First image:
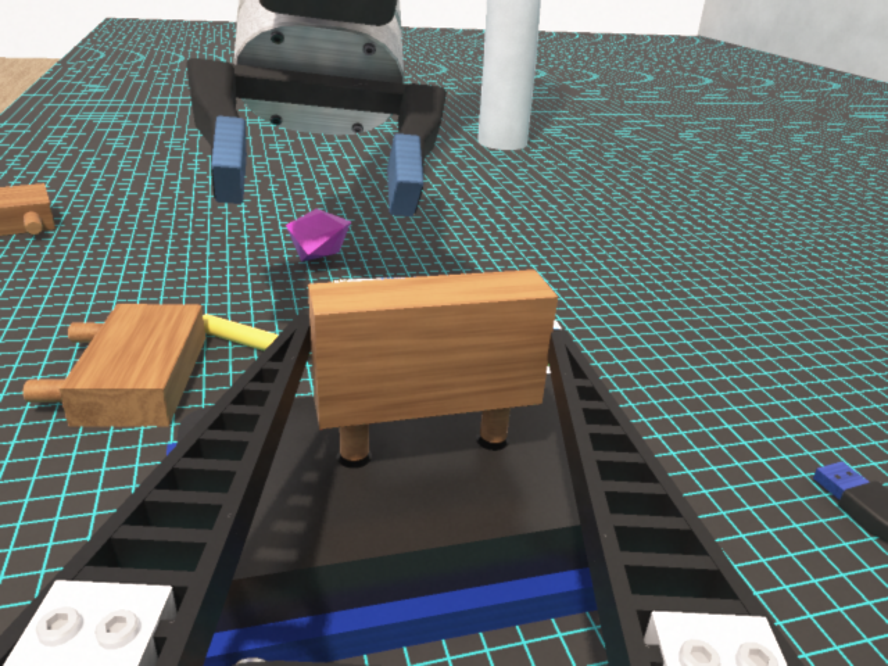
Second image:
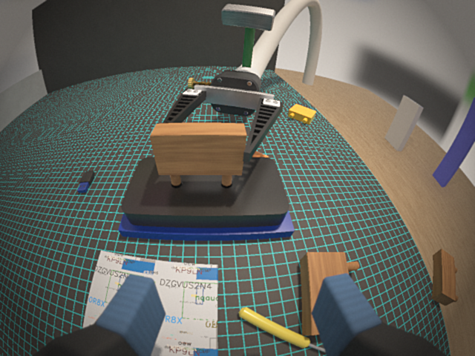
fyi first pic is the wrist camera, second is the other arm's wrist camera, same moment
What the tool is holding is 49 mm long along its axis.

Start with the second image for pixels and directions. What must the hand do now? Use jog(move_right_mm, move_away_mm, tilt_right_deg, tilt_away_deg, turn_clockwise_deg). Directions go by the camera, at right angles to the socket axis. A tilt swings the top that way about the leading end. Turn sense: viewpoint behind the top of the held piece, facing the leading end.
jog(0.0, -0.1, 0, 0, 0)
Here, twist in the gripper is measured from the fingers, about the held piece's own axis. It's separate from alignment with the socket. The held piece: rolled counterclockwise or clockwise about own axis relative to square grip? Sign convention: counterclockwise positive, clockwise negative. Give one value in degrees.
16
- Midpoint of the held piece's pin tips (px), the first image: (425, 443)
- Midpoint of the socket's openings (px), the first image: (425, 448)
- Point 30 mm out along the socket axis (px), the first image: (430, 358)
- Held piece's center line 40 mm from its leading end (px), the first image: (432, 320)
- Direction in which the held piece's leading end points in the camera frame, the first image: [-0.05, 0.87, 0.50]
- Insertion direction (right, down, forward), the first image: [-0.06, 0.87, 0.50]
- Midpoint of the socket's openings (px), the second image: (201, 183)
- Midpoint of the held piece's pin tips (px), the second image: (201, 182)
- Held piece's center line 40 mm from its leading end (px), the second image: (198, 139)
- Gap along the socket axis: 1.5 mm
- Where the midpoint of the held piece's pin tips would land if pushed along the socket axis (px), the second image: (201, 183)
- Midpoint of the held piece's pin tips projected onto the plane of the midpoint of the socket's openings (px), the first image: (425, 448)
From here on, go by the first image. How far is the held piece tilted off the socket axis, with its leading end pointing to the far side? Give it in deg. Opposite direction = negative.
0
